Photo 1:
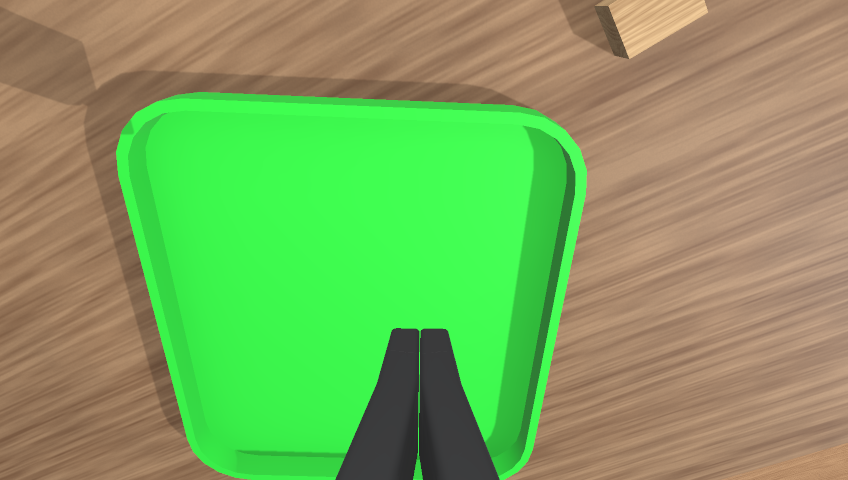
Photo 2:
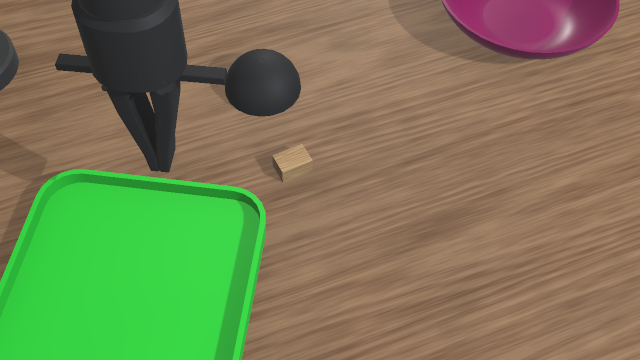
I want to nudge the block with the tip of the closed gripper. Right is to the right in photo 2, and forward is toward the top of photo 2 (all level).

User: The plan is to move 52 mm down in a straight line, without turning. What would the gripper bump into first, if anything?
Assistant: Nothing
